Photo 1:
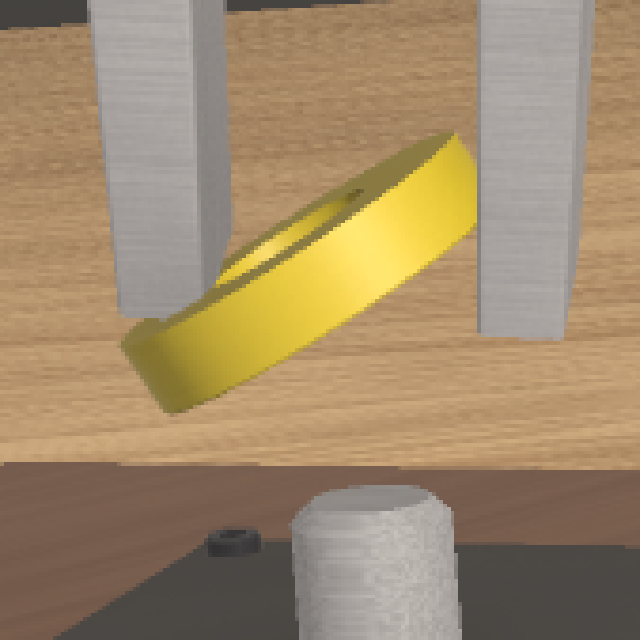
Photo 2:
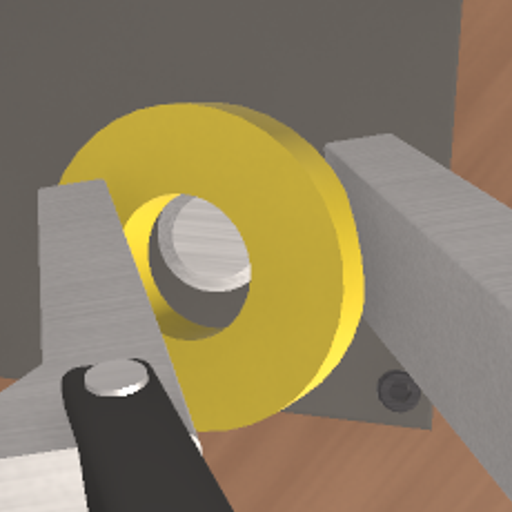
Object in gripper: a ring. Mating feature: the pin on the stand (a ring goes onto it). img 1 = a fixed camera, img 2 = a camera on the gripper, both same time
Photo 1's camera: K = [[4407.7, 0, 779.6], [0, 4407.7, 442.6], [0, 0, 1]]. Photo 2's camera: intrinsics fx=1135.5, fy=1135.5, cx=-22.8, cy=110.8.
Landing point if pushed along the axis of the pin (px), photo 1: [347, 503]
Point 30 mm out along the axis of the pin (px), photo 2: [229, 247]
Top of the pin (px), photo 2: [215, 235]
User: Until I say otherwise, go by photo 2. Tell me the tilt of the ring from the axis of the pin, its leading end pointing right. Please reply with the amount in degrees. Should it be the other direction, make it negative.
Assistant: 28
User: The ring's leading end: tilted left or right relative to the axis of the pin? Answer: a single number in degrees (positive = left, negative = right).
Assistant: -28
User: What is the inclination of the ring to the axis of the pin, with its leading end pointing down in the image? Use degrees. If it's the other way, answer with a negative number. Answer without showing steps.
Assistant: -5
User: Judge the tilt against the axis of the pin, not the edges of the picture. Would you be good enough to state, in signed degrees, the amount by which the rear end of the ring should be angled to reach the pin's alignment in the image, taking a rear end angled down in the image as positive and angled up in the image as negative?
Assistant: -5°
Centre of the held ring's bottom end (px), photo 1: [331, 306]
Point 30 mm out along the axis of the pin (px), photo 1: [345, 199]
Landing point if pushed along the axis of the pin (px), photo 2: [203, 249]
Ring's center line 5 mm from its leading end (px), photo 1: [303, 263]
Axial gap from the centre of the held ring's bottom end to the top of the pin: 19.9 mm
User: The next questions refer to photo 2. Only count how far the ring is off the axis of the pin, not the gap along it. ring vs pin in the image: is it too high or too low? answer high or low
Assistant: low
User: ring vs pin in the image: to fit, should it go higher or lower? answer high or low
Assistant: high
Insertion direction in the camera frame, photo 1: [0.06, 0.97, 0.23]
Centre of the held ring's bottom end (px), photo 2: [210, 257]
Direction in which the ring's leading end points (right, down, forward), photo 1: [0.53, 0.83, 0.19]
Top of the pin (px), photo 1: [369, 498]
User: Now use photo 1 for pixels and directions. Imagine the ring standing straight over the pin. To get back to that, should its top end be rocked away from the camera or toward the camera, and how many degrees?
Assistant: Toward the camera, 4 degrees.
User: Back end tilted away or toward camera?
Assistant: away
